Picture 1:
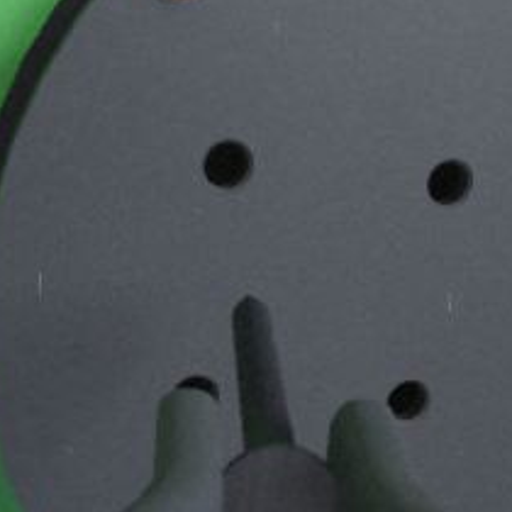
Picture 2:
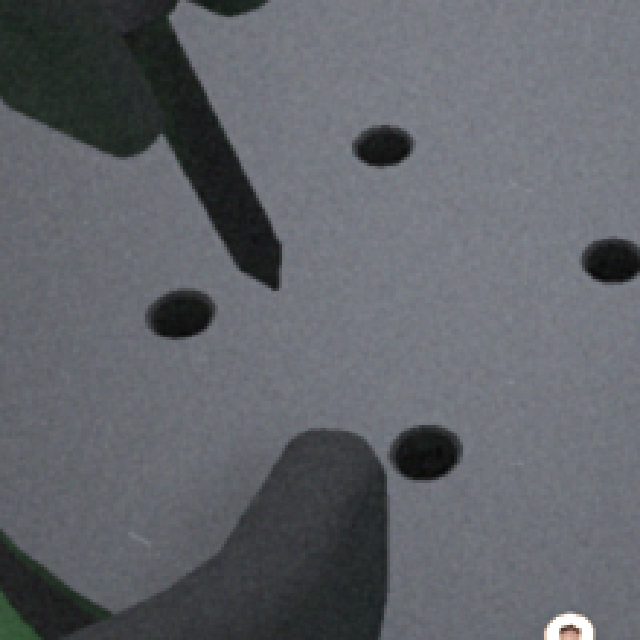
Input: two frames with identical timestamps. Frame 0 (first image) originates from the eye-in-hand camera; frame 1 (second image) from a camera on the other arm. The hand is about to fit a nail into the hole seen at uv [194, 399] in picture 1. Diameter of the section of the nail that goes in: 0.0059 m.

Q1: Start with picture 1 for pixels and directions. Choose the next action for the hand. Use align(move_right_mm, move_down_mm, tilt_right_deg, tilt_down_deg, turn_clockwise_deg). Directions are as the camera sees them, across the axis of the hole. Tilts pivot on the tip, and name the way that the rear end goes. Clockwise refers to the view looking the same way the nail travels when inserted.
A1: align(-4.4, 23.2, 16, -2, 0)

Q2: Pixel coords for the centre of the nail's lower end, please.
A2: (248, 296)

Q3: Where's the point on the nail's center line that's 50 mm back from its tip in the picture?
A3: (269, 449)

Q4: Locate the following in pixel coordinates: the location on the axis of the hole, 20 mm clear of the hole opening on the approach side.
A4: (229, 449)

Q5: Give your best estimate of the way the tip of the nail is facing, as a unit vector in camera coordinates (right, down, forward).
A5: [0.02, -0.30, 0.95]

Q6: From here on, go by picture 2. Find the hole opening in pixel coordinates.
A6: (425, 452)

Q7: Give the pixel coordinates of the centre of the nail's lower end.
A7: (276, 288)

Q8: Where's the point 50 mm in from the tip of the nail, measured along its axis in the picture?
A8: (152, 53)

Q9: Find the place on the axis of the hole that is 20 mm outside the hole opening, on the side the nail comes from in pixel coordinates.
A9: (415, 347)

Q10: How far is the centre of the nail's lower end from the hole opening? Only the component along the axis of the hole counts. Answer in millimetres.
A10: 14.6 mm

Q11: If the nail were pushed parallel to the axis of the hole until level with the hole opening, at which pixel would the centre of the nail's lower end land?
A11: (289, 365)

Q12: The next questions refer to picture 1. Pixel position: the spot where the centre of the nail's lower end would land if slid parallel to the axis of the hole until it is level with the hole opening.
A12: (220, 270)

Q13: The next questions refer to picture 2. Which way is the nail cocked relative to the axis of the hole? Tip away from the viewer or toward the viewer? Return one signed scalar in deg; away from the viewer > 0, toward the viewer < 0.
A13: 14

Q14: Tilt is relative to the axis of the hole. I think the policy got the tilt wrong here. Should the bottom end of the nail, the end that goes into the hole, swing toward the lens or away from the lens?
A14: toward

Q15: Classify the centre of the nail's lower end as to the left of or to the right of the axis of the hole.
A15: Left

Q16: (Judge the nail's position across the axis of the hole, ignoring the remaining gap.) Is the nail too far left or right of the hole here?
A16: left
